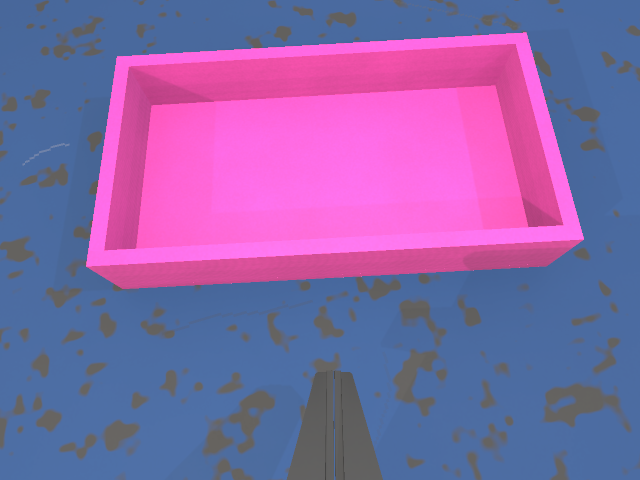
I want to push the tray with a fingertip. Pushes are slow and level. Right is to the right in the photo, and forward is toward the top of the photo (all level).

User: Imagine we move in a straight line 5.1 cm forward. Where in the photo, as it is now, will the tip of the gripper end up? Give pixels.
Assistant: [332, 185]

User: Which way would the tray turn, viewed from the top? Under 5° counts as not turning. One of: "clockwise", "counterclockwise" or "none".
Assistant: none

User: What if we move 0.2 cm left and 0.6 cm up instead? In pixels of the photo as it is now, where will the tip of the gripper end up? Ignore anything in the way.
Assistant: [324, 380]

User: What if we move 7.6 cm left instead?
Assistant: [10, 383]
